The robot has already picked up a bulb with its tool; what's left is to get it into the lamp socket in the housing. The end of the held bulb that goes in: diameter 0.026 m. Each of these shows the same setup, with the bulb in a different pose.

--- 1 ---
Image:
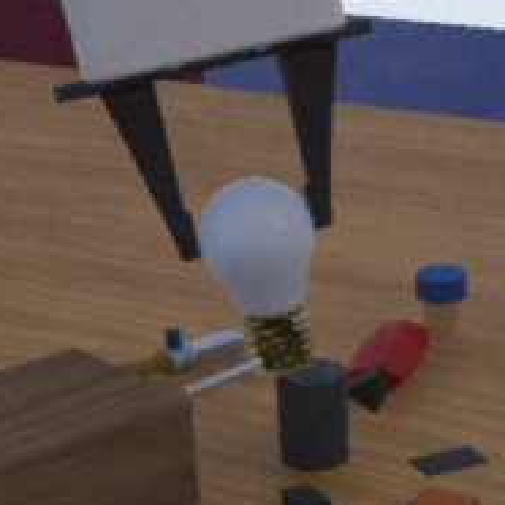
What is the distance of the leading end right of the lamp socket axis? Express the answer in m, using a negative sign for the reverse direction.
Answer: -0.010
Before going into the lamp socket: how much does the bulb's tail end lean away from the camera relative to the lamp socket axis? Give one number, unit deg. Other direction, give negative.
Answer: 6

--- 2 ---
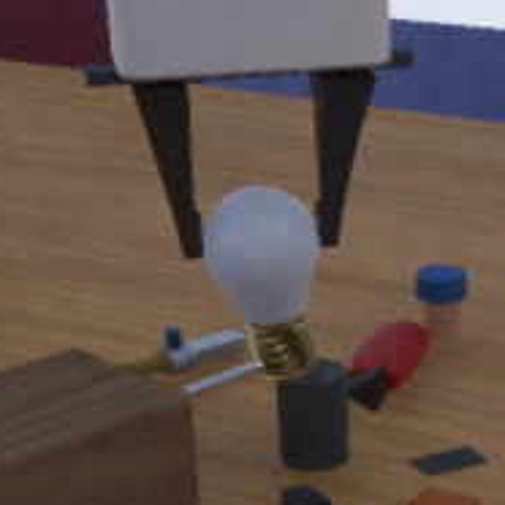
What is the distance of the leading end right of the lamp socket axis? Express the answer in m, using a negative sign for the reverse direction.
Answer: -0.009
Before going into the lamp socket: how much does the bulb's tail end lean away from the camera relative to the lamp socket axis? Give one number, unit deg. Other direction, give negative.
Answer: -2

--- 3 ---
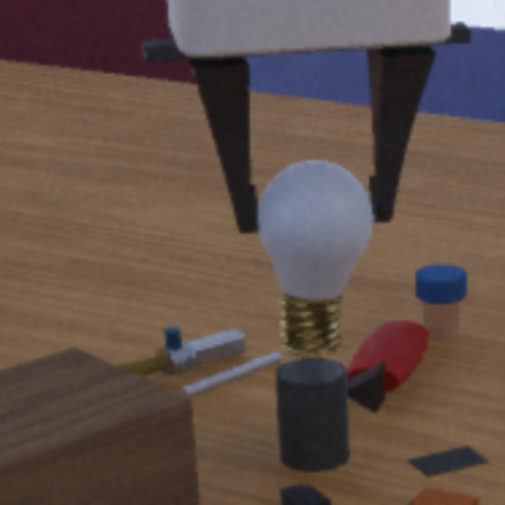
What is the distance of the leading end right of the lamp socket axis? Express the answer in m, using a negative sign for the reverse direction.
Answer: 0.000
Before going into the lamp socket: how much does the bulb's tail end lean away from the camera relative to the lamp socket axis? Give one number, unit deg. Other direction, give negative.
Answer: -3

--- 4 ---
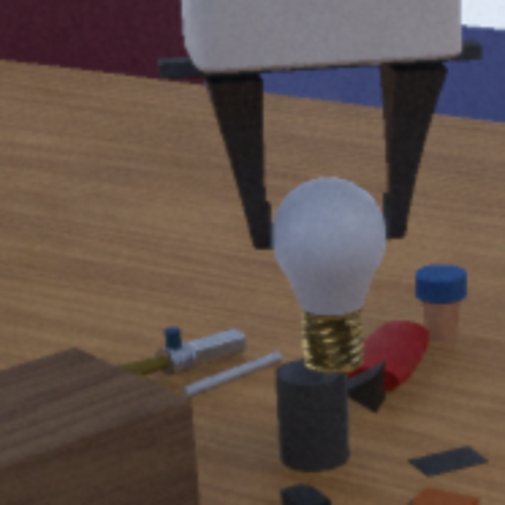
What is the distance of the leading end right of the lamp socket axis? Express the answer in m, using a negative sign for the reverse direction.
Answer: 0.010
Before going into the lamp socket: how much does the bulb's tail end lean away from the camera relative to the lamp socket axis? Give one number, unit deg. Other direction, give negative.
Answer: 0

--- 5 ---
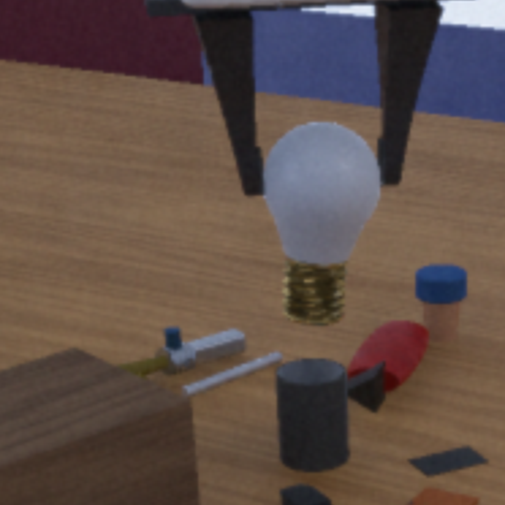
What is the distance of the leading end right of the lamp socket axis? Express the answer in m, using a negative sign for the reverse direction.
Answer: 0.002
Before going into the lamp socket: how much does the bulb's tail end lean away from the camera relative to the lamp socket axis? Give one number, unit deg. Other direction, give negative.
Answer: 2

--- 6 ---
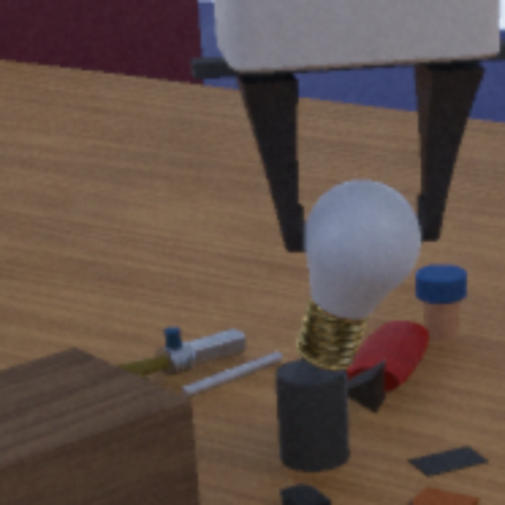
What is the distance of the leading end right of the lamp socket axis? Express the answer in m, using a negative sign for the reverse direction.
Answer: 0.006
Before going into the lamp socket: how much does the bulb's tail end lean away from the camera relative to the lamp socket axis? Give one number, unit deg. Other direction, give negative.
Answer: -9

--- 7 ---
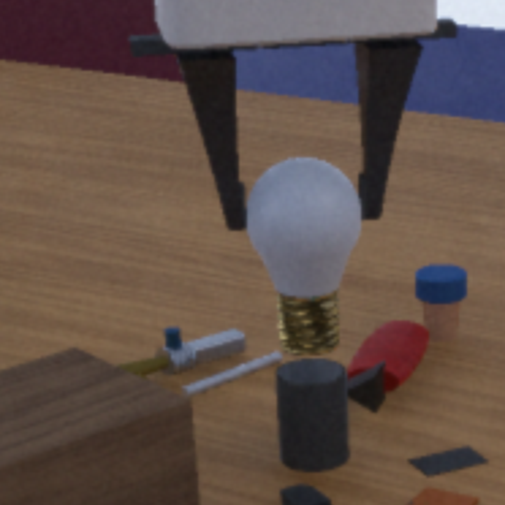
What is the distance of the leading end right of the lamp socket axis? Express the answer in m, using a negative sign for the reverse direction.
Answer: 0.000
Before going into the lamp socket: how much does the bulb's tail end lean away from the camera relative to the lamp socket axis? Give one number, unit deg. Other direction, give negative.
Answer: 0

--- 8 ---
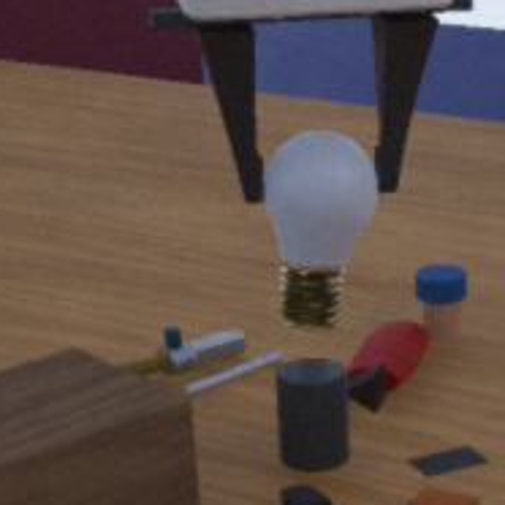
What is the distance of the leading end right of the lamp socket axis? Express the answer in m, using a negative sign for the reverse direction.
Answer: -0.001
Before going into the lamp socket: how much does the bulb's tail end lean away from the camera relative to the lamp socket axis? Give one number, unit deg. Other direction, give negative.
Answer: 8
